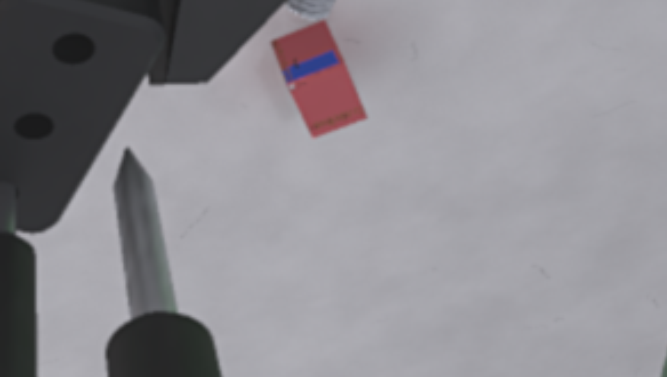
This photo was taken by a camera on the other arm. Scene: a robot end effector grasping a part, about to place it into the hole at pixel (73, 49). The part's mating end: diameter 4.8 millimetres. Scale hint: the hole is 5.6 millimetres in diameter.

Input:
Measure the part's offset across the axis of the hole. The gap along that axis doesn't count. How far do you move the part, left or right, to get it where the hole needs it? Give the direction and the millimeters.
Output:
5.6 mm left

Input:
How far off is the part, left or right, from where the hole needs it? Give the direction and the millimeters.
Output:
5.6 mm right

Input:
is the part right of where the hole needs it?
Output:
yes

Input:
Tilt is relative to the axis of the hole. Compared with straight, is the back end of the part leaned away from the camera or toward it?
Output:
Toward the camera

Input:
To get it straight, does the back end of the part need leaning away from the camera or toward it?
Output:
Away from the camera

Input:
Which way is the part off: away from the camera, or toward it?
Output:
away

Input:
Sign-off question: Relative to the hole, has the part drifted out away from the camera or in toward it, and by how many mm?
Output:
Out away from the camera, 6.4 mm

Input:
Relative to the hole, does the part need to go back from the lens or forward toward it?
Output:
Forward toward the lens, 6.4 mm.
